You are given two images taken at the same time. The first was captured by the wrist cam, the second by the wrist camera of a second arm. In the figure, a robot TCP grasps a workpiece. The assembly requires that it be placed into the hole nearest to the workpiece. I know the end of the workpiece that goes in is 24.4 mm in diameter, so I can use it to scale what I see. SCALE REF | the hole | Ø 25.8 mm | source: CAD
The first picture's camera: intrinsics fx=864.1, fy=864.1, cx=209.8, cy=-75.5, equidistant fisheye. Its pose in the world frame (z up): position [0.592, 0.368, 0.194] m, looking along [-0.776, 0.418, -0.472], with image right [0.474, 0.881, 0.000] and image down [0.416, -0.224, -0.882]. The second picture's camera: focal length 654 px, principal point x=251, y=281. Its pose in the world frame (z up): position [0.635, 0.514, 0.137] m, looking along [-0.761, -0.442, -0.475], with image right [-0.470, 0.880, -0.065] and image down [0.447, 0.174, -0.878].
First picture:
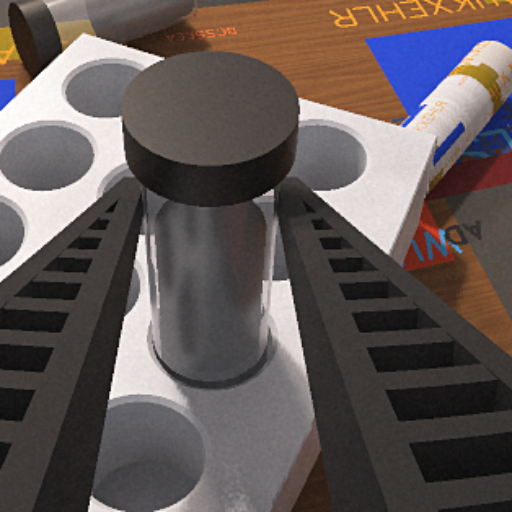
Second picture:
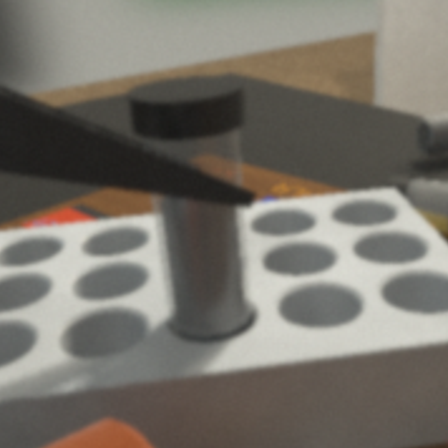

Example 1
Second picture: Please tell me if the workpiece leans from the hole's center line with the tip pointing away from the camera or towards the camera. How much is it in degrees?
0°
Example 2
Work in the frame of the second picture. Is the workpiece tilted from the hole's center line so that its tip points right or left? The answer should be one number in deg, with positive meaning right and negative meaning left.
0
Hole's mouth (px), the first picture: x=212, y=336
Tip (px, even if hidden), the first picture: x=210, y=337
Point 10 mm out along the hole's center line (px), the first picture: x=212, y=309
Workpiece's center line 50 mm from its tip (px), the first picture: x=210, y=176
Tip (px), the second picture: x=210, y=316
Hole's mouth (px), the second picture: x=212, y=316
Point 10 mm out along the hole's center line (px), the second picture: x=209, y=287
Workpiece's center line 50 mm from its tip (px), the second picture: x=192, y=153
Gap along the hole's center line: 0.02 cm
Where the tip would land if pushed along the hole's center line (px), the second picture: x=211, y=316
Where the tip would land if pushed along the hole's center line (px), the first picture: x=210, y=337
